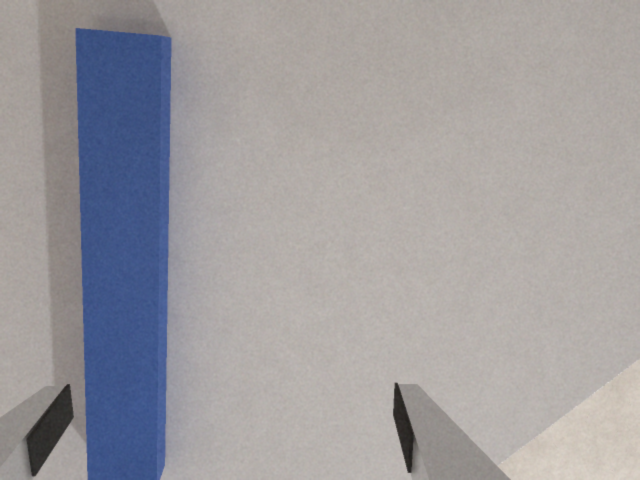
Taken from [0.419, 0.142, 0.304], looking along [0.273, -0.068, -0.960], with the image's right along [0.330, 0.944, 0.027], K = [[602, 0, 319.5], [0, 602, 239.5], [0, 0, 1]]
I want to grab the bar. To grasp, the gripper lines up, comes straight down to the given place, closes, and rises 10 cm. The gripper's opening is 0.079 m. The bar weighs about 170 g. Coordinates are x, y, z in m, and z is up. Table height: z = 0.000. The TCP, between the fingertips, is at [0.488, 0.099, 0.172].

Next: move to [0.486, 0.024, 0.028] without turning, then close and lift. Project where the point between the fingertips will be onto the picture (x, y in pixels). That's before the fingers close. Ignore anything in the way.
[120, 286]

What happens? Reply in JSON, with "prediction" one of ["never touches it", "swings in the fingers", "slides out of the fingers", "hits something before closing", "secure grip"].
{"prediction": "never touches it"}

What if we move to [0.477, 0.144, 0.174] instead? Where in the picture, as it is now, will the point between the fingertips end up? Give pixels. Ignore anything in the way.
[396, 304]

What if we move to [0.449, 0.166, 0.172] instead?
[451, 159]

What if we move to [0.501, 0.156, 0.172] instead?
[467, 373]

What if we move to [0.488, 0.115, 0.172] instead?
[295, 379]

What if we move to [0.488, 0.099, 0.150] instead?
[242, 358]

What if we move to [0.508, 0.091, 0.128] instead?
[250, 387]
